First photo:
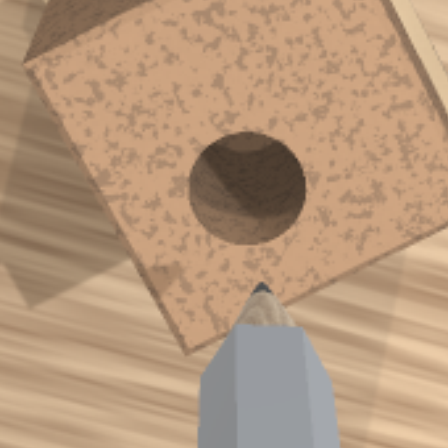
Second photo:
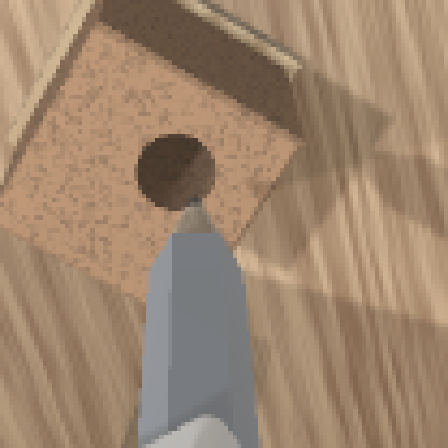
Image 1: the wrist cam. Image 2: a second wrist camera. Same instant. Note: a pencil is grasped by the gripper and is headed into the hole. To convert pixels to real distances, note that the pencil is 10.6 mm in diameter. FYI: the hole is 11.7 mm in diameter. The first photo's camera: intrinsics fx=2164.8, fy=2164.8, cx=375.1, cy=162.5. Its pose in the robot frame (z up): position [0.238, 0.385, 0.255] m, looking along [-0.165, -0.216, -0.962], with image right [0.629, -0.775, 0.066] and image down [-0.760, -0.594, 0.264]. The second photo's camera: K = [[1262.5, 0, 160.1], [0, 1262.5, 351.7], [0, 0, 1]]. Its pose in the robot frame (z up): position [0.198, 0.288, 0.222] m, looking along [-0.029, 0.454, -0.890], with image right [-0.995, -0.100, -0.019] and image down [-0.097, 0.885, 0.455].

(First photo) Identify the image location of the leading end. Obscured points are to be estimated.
(261, 287)

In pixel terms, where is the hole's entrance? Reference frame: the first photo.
(247, 189)

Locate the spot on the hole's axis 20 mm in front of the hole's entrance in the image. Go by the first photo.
(249, 250)

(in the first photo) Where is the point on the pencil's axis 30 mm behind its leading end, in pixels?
(267, 412)

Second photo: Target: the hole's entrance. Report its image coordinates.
(176, 172)

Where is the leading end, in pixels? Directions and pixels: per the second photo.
(194, 199)

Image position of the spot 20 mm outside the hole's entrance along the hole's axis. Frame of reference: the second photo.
(175, 223)

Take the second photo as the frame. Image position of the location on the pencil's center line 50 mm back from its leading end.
(197, 385)

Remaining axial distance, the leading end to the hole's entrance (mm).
19 mm

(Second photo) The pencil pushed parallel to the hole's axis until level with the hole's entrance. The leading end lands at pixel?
(194, 152)

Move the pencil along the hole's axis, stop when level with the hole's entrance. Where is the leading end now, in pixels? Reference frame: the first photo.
(258, 225)

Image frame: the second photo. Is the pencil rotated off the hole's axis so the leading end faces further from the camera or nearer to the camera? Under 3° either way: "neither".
neither

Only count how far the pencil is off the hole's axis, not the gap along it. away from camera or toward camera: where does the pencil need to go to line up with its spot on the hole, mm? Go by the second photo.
away from camera, 3 mm

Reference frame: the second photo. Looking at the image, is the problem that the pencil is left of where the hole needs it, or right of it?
It's right of it.

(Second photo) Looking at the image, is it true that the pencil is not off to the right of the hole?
No

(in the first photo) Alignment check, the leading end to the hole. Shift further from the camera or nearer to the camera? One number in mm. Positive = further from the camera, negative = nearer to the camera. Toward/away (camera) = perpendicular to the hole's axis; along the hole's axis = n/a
-4

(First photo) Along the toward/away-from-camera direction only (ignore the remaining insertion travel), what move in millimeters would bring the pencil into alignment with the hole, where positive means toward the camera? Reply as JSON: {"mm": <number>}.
{"mm": 4}
